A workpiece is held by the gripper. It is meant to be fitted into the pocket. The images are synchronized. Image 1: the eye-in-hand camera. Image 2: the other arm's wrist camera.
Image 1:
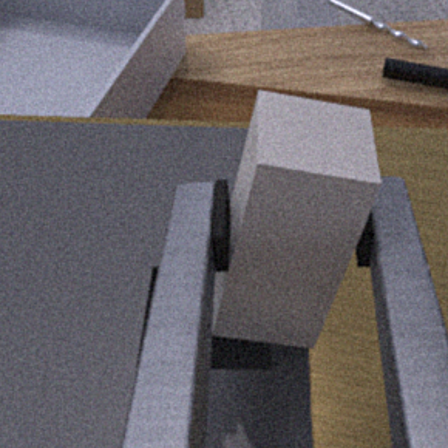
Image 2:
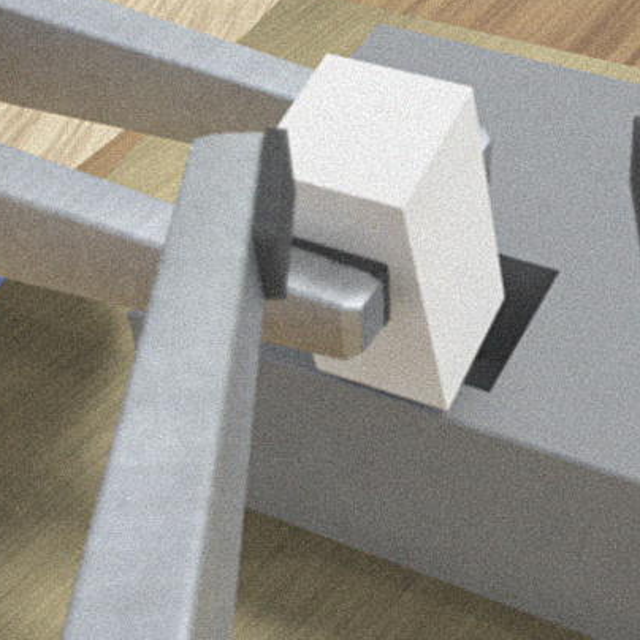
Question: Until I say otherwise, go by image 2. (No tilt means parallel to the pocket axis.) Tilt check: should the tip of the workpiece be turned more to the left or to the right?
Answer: left
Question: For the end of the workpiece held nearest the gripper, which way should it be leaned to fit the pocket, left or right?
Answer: right
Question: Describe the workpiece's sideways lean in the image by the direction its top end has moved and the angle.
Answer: Left, 5°
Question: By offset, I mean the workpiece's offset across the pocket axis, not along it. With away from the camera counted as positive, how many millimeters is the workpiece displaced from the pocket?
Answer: -8.6 mm
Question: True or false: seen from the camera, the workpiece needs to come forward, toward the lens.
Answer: False
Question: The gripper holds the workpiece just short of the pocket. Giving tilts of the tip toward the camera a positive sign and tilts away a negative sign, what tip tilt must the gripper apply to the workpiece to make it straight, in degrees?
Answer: +9°
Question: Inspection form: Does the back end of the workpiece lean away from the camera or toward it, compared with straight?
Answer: The back end leans 9° toward the camera.
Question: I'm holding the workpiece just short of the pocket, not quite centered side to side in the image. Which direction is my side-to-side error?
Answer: Leftward.
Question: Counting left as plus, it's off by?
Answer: 4.4 mm
